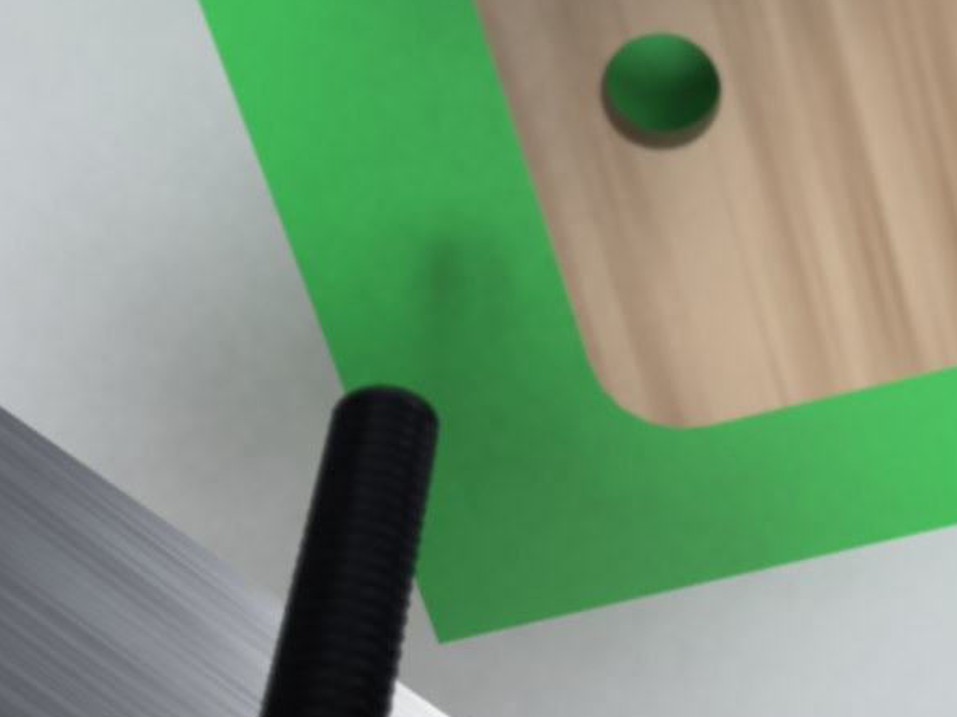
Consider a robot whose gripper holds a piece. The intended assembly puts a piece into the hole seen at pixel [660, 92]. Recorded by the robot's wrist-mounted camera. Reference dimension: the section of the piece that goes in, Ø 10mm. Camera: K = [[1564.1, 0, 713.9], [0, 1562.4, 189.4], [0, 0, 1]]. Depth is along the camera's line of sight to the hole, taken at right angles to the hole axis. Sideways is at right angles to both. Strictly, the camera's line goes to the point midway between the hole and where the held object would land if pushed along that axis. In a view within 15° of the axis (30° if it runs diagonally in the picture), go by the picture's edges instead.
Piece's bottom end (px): [386, 419]
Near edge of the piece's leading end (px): [400, 385]
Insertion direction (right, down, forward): [0.01, -0.30, 0.95]
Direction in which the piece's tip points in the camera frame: [-0.01, -0.62, 0.78]
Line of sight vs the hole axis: 14 degrees
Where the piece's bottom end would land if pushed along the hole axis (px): [411, 366]
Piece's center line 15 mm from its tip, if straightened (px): [348, 500]

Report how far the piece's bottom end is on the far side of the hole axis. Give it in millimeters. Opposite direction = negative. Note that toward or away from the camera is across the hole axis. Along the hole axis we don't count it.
+34.8

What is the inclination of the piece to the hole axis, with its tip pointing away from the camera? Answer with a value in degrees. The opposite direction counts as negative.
-19

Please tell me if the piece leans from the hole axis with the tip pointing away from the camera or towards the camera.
Towards

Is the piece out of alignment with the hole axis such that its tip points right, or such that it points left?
Left

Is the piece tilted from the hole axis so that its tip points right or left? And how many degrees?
8 degrees left

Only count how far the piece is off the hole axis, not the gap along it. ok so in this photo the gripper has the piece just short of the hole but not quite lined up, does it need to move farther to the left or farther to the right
farther to the right
